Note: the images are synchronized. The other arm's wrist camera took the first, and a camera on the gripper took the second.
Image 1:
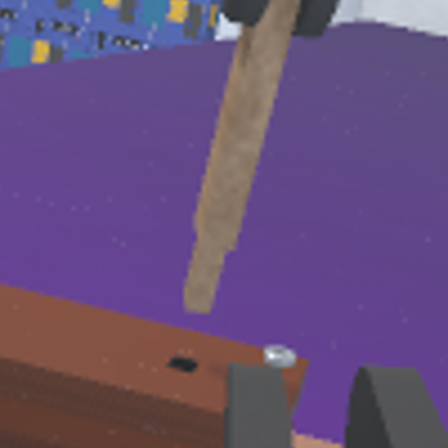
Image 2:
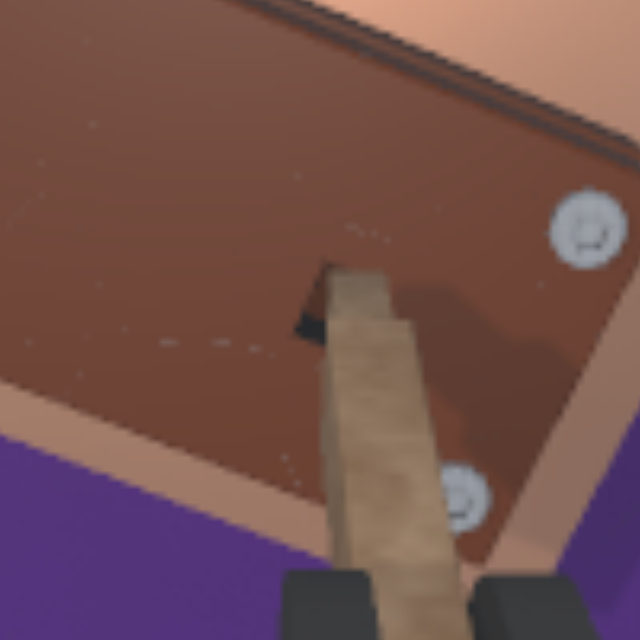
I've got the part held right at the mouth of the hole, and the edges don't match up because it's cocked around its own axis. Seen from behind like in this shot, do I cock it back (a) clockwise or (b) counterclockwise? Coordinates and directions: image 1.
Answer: a
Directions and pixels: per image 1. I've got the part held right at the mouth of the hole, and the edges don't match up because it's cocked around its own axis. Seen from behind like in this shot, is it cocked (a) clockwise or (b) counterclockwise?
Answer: b
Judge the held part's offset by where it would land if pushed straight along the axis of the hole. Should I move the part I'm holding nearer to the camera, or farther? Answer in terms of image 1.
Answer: I should move it nearer.
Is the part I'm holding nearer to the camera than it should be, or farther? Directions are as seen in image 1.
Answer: It's farther than it should be.
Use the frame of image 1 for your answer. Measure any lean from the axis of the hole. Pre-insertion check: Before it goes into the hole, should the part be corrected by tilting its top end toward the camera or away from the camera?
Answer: Its top end should be tilted 7.4° away from the camera.
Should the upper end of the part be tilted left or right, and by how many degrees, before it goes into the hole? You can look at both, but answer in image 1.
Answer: Left, 3.0 degrees
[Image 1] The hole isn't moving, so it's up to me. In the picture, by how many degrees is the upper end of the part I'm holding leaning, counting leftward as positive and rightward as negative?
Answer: -3.0°
